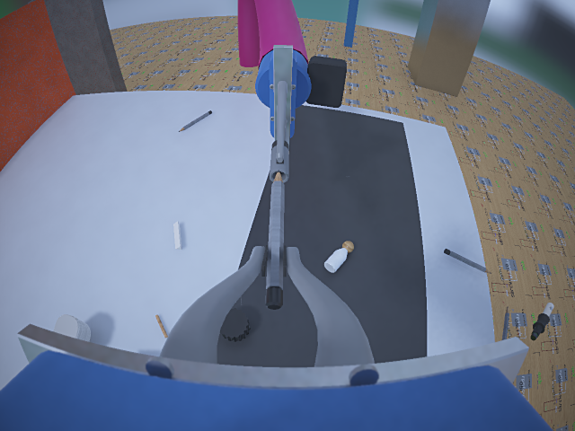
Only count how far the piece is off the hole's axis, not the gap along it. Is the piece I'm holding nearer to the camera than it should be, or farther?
It's nearer than it should be.
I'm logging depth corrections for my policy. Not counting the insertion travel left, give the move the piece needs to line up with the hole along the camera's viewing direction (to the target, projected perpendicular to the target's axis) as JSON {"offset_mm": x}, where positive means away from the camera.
{"offset_mm": 9.9}
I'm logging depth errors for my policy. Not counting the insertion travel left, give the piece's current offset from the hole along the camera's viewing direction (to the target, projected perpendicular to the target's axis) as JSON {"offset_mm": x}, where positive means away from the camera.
{"offset_mm": -9.9}
